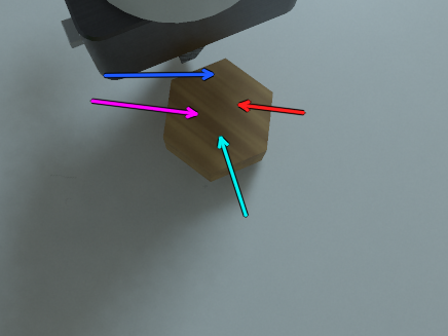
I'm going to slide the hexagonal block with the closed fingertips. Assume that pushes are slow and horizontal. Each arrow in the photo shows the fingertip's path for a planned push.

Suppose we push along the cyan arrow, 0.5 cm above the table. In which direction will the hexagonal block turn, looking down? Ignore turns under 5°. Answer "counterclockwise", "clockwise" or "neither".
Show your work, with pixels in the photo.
The push goes from [245, 215] to [220, 137].
In the photo, it goes mostly up.
The center of mass is at [217, 121].
The push's line passes through the center of mass.
Pushing up, through the center of mass, slides it with almost no turn.
Answer: neither
